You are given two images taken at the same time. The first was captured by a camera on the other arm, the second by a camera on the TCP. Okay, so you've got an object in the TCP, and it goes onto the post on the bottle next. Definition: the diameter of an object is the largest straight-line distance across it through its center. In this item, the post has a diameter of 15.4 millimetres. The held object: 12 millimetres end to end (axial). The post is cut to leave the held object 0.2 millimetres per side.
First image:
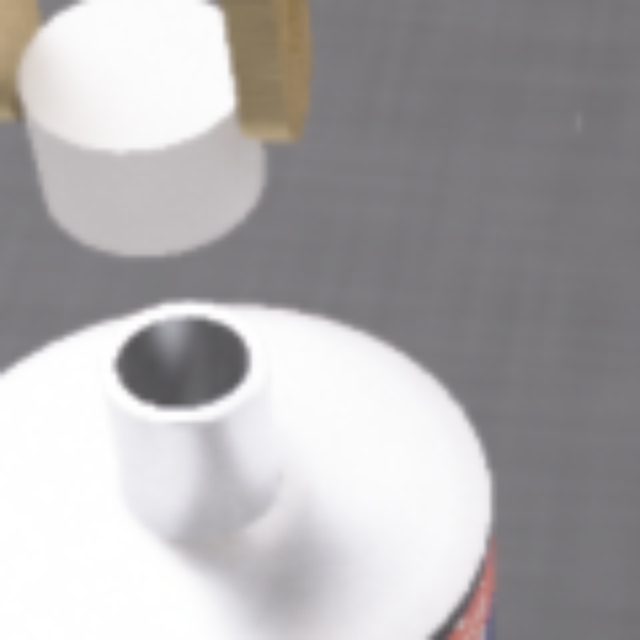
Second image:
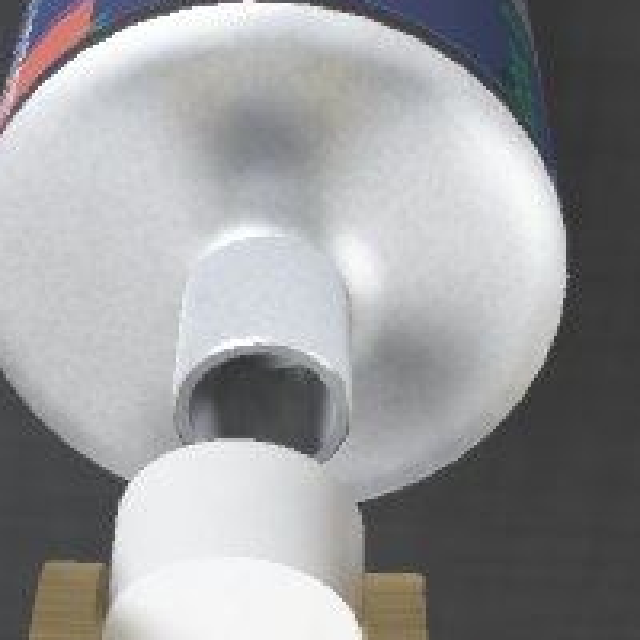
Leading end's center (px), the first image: (154, 178)
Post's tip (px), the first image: (183, 361)
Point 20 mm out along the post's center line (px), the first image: (157, 186)
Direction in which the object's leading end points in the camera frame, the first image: [0.01, 0.55, 0.84]
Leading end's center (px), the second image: (240, 527)
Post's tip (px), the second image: (261, 414)
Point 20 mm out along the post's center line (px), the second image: (254, 576)
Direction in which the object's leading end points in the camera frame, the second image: [0.02, -0.76, 0.65]
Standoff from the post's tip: 18.0 mm
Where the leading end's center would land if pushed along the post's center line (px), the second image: (248, 383)
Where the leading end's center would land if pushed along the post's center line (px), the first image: (177, 335)
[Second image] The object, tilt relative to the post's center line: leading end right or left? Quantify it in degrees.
0°
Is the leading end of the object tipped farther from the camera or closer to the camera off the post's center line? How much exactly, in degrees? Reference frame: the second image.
Closer, 4°
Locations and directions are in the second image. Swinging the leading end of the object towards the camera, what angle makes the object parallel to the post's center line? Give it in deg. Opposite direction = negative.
-4
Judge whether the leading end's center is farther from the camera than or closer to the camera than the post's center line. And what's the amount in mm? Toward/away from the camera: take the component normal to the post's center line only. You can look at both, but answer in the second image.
Closer, 3.2 mm
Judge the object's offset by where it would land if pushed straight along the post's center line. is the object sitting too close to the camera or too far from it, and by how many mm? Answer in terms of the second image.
too close to the camera, 3.2 mm
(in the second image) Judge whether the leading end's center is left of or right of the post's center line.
Left
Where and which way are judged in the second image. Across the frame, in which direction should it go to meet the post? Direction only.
right
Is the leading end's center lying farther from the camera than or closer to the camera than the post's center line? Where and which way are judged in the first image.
Farther
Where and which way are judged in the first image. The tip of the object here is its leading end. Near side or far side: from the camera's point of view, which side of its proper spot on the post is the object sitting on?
Far side
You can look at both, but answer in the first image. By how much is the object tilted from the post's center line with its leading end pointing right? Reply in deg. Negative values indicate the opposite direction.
2
